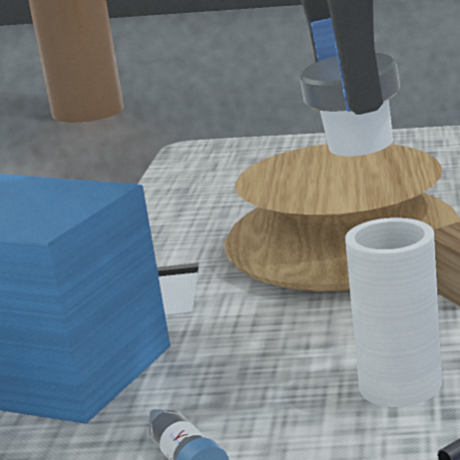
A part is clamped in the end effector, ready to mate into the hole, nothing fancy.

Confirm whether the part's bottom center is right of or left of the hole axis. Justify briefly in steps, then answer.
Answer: Bottom at [361, 143], hole at [389, 235]
Gap along the axis ≈ 24.9 mm
Pushed straight in, it lands at [367, 218]
Its miss has a component of 20.9 px left
Scale that way ≈ 3.21 px/mm
Offset = 20.9 / 3.21 = 6.5 mm
Answer: Left
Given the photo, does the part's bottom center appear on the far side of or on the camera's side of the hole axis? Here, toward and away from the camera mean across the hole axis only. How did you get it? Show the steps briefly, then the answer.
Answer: Bottom at [361, 143], hole at [389, 235]
Gap along the axis ≈ 24.9 mm
Pushed straight in, it lands at [367, 218]
Its miss has a component of 18.5 px away from the camera
Scale that way ≈ 1.24 px/mm
Offset = 18.5 / 1.24 = 14.9 mm
Answer: Far side
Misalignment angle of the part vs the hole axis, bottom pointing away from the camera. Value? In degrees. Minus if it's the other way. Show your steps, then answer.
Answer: If it were straight, the part would be seen about 72° from end-on
It's seen about 70° from end-on
Its tail end leans 72 - 70 = 2° towards the camera, so its bottom points away from the camera
Answer: 2
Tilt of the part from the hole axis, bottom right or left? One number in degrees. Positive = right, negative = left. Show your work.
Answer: Bottom at [361, 143]
10 mm back along its center line: [355, 113]
If it were straight, that would be at [358, 112]
The difference has a component of 2.8 px left
At about 3.28 px/mm, that's 2.8 / 3.28 = 0.9 mm
Its tail end leans asin(0.9 / 10) = 5° that way, so its bottom points right
Answer: 5
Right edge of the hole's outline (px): [424, 232]
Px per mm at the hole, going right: 3.3
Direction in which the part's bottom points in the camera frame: [0.13, 0.89, 0.43]
